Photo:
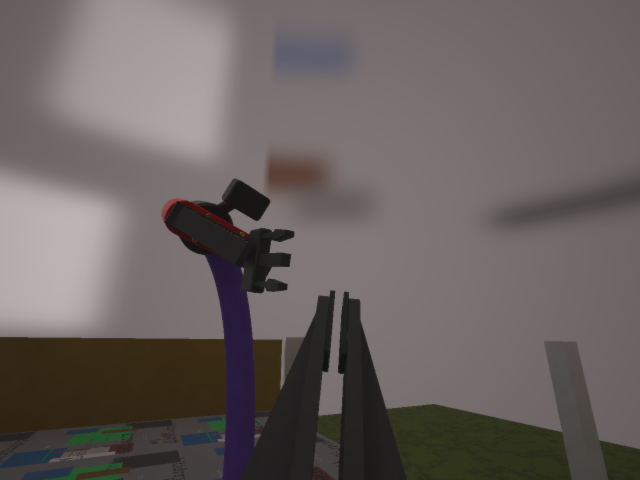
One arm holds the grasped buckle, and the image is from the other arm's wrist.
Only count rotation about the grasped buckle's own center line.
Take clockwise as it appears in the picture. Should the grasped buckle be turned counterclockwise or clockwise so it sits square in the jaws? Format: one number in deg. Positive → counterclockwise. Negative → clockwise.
-17
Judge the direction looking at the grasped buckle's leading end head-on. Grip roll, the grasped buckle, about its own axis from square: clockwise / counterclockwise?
Counterclockwise
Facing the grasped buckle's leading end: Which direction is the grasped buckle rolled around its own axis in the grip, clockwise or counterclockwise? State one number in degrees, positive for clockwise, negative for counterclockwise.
-17
